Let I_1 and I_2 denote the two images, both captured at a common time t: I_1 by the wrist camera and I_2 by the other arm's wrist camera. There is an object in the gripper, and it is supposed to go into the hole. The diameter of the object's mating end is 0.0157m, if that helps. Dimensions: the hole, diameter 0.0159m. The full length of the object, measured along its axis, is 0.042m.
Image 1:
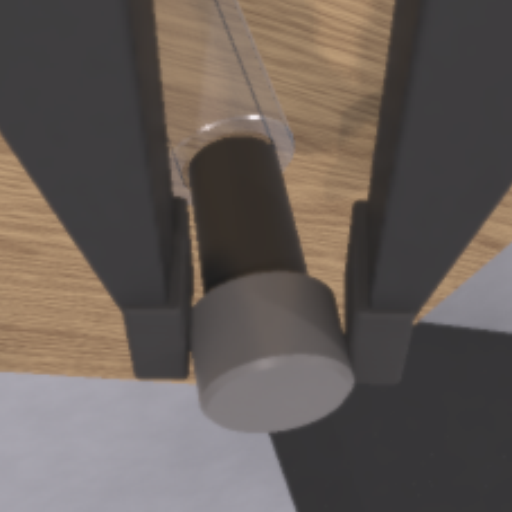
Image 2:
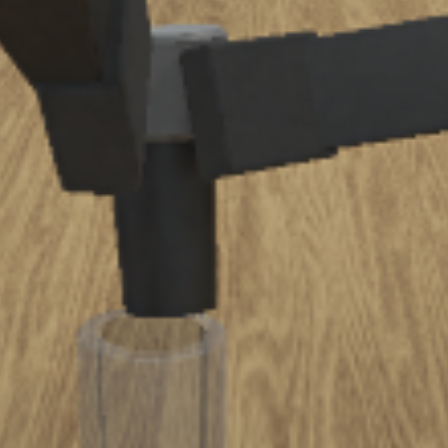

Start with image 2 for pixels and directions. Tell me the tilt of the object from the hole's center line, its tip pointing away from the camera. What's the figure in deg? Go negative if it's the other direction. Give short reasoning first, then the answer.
If it were straight, the object would be seen about 69° from end-on
It's seen about 77° from end-on
Its tail end leans 77 - 69 = 8° away from the camera, so its tip points toward the camera
So: -8

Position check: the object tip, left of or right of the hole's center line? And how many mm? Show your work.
Tip at (171, 307), hole at (151, 331)
Gap along the axis ≈ 3.0 mm
Pushed straight in, it lands at (171, 326)
Its miss has a component of 19.3 px right
Scale that way ≈ 6.66 px/mm
Offset = 19.3 / 6.66 = 2.9 mm
So: Right, 2.9 mm

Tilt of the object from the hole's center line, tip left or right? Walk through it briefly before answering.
Tip at (171, 307)
30 mm back along its center line: (158, 108)
If it were straight, that would be at (170, 113)
The difference has a component of 12.4 px left
At about 6.83 px/mm, that's 12.4 / 6.83 = 1.8 mm
Its tail end leans asin(1.8 / 30) = 3° that way, so its tip points right
So: Right

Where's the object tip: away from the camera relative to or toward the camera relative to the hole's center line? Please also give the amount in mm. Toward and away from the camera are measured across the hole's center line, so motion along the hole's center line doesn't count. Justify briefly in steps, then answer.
Image 2: tip at (171, 307), hole at (151, 331)
Image 1: tip at (233, 166), hole at (229, 165)
Let g be the gap along the axis, d the offset away from image 2's camera, and s the offset to the right in image 2
s ≈ 2.9 mm
In image 2 it looks 3.6 mm out along the axis: 0.93 g + 0.36 d = 3.6
In image 1 it looks 0.4 mm out along the axis: 0.82 g - 0.41 d - 0.41 s = 0.4
Solving: g = 3.0 mm, d = 2.2 mm
So: Away, 2.2 mm
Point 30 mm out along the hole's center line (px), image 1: (288, 321)
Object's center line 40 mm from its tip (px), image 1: (276, 390)
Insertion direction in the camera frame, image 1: [-0.30, -0.85, 0.43]
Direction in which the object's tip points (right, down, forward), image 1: [-0.16, -0.87, 0.46]
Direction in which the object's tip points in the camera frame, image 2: [0.05, 0.98, 0.17]
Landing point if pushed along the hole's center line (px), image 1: (227, 151)
